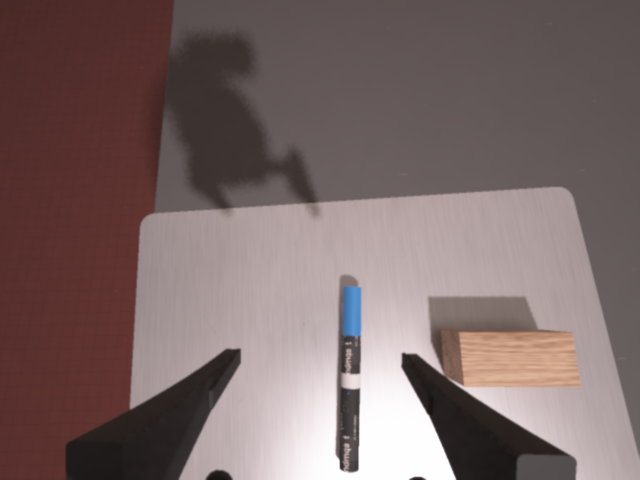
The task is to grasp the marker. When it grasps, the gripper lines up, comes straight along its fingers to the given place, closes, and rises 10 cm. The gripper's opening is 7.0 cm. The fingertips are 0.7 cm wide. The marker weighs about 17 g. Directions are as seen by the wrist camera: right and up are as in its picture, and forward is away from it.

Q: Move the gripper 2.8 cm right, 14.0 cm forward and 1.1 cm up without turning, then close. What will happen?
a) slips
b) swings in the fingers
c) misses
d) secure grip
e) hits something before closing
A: d

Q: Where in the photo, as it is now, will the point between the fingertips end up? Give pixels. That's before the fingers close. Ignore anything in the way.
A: (352, 286)
